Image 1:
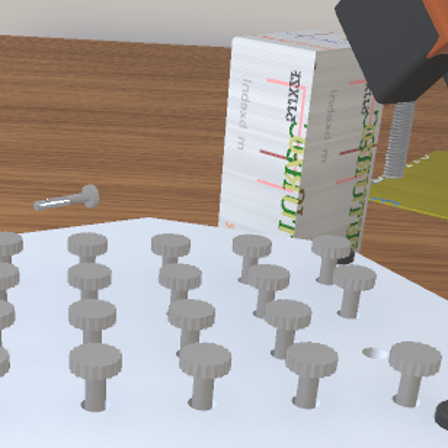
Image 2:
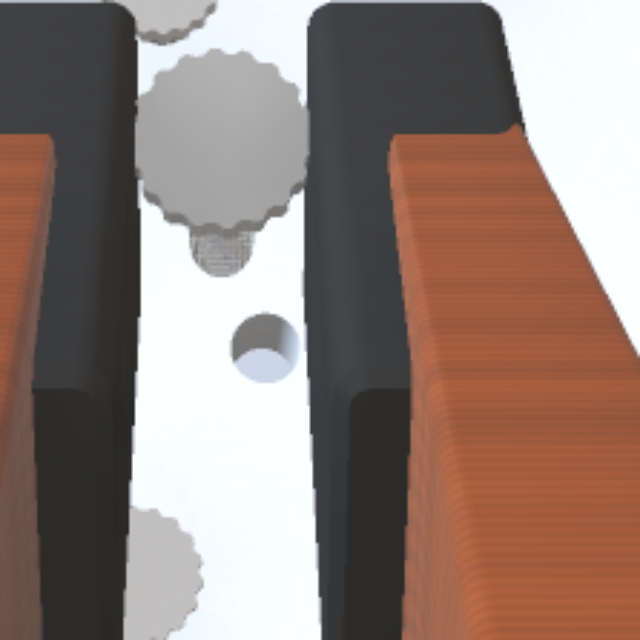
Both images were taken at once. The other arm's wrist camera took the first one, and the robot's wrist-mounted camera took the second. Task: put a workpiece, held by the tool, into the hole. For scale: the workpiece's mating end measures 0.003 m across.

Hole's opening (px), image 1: (374, 353)
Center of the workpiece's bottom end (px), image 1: (393, 175)
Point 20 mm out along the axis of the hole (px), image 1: (396, 233)
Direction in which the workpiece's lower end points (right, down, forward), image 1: [-0.05, 0.87, 0.49]
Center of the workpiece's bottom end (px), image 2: (221, 246)
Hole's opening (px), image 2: (265, 348)
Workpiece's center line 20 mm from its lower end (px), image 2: (221, 144)
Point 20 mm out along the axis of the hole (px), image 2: (272, 287)
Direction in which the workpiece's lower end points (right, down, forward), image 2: [0.00, 0.35, 0.94]
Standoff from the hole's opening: 28.9 mm
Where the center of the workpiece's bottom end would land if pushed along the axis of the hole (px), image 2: (221, 342)
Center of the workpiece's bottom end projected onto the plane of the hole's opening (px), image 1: (362, 356)

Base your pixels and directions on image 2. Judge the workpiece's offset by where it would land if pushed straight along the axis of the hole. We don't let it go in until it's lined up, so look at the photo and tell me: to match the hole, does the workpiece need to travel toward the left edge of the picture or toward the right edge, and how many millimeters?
Toward the right edge, 2.6 mm

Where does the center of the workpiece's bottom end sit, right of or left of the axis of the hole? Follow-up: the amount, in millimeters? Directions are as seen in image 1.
Left, 1.9 mm

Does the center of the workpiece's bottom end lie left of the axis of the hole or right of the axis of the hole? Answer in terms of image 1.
Left
